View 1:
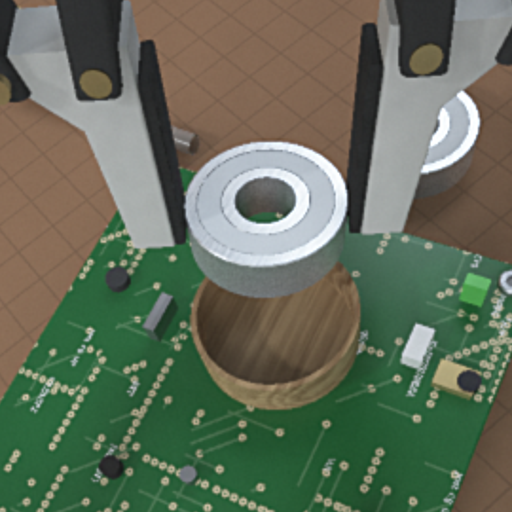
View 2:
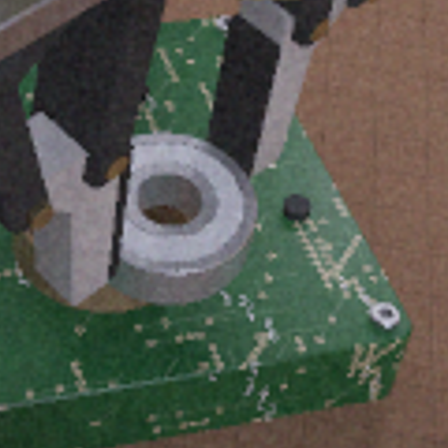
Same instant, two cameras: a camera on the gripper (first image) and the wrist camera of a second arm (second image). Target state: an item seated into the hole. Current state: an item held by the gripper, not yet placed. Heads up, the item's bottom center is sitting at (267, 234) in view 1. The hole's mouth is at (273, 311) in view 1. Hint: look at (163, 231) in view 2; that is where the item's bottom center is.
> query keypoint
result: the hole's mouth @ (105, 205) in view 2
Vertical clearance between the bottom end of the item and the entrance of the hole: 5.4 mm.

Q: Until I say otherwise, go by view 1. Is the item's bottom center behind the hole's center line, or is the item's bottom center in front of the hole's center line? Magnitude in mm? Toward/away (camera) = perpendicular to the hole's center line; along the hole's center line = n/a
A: behind, 15 mm
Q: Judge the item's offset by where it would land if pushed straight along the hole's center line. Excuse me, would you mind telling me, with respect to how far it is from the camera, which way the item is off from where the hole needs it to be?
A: Too far from the camera
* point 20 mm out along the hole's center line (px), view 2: (113, 130)
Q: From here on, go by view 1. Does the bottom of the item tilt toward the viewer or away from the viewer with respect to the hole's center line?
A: toward
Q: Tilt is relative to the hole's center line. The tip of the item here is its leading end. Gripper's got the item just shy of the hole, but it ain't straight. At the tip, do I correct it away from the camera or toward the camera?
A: Away
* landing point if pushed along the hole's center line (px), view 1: (270, 249)
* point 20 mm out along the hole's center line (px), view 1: (261, 257)
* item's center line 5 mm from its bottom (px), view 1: (266, 217)
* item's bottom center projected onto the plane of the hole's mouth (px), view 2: (160, 251)
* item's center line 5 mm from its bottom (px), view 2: (166, 215)
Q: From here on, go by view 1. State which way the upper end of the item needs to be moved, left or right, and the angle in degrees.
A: Left, 6 degrees
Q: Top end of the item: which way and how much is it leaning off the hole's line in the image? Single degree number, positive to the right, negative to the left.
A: 6°
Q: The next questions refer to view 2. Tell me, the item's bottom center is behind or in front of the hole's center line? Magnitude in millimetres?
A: in front, 10 mm
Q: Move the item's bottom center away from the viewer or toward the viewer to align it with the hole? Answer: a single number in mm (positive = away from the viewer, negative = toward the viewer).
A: 10
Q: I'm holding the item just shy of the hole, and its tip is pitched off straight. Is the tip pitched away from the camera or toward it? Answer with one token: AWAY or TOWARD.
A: AWAY
